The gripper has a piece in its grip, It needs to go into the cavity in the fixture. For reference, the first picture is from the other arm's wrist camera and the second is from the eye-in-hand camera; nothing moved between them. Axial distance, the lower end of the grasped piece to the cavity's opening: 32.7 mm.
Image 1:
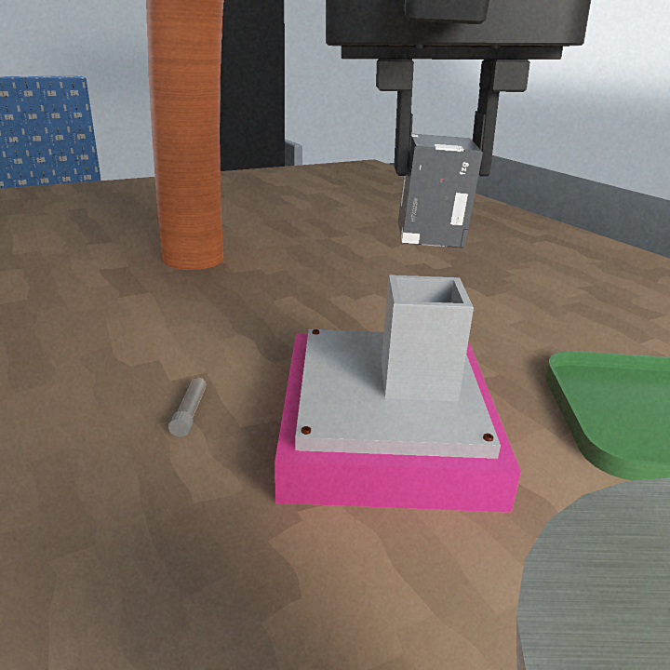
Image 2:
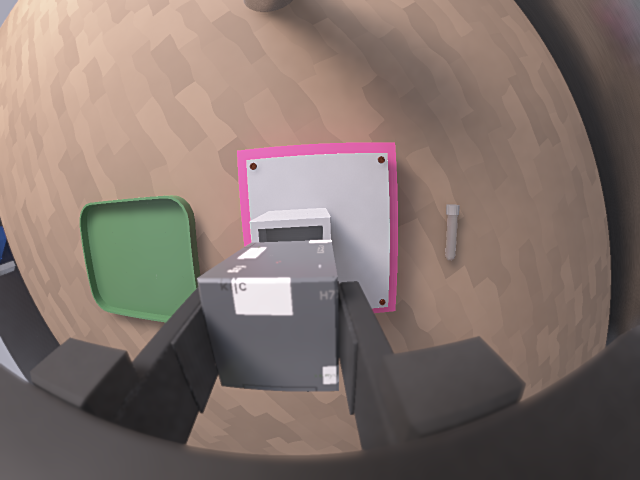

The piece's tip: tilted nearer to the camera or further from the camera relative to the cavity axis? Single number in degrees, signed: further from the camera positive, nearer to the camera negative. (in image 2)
1.4

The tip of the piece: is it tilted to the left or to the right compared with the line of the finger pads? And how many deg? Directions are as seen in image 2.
Right, 3.8°

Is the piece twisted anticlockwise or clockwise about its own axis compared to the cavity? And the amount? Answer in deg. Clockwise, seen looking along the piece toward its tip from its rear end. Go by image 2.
Clockwise, 0.5°

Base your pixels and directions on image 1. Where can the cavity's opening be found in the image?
[428, 290]

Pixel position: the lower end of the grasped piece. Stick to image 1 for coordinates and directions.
[429, 235]

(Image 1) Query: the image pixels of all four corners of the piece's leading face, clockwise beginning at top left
[399, 224], [454, 228], [462, 248], [403, 243]

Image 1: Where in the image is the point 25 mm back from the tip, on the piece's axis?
[436, 191]

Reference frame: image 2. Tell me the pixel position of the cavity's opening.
[292, 258]

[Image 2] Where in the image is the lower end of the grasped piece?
[292, 279]

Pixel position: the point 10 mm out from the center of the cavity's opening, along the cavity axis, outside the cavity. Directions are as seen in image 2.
[290, 264]

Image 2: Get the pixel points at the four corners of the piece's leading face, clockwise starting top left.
[253, 244], [329, 241], [331, 312], [260, 313]

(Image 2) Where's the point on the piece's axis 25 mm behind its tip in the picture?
[284, 302]

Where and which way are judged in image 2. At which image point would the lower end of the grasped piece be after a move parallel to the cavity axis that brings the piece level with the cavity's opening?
[297, 259]

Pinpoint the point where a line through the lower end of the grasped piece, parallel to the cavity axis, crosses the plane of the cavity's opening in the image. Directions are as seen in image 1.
[423, 289]

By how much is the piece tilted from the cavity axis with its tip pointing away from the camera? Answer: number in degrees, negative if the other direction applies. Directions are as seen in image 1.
1.7
